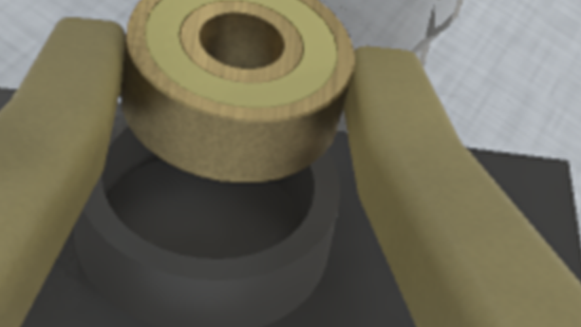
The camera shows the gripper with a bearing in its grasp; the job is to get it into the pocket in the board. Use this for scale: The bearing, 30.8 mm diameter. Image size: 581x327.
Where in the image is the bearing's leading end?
[230, 100]

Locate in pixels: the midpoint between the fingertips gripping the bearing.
[235, 69]

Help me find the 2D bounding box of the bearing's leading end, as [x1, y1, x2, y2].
[119, 28, 338, 181]

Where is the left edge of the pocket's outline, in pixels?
[102, 163]

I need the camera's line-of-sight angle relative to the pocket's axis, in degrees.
44 degrees

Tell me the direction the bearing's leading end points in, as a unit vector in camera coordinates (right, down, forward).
[-0.14, 0.74, 0.66]

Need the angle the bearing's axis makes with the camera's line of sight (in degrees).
47 degrees

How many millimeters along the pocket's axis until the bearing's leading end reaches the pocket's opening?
15.2 mm

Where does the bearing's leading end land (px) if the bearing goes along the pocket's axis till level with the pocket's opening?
[220, 176]

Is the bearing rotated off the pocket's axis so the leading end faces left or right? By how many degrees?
Left, 3 degrees

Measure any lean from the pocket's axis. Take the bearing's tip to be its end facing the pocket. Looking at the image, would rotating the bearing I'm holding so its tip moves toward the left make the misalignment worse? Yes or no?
Yes

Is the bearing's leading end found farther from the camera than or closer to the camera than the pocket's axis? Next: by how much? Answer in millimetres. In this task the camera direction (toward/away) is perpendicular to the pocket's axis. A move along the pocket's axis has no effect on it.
Farther, 0.4 mm

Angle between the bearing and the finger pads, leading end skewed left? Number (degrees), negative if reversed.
3

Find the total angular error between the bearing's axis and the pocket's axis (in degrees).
3 degrees
